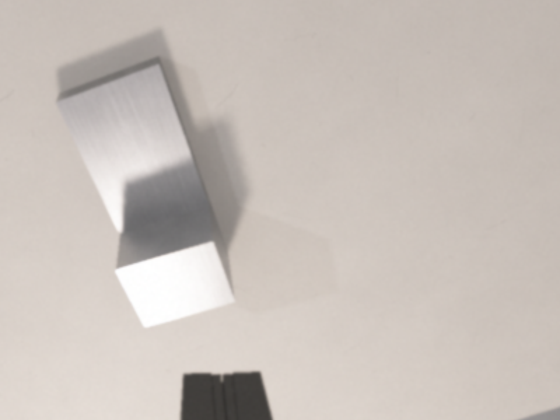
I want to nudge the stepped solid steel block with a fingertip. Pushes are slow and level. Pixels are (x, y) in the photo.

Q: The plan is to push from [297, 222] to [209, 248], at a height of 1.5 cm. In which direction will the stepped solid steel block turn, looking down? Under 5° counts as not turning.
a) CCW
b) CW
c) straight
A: b
